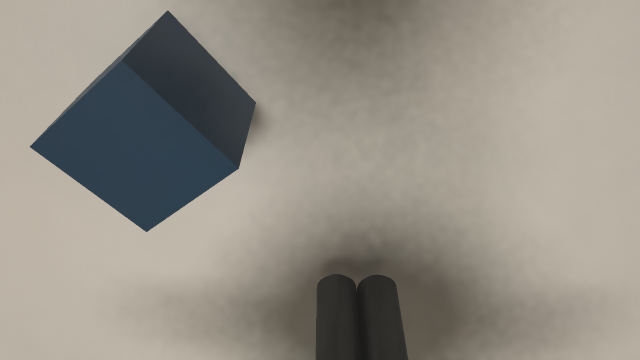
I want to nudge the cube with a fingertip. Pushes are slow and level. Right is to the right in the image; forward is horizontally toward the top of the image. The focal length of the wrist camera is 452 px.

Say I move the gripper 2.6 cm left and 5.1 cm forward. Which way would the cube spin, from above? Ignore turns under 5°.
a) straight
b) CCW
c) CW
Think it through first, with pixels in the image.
The push goes from [355, 289] to [232, 115].
In the image, it goes mostly up.
The center of mass is at [157, 121]. Projected to the push's height, it's at [164, 110].
The push's line passes right of the center of mass.
Pushing up, right of the center of mass, turns it counterclockwise.
Answer: b

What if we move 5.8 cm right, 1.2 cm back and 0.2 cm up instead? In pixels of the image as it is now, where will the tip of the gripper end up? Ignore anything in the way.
[565, 322]
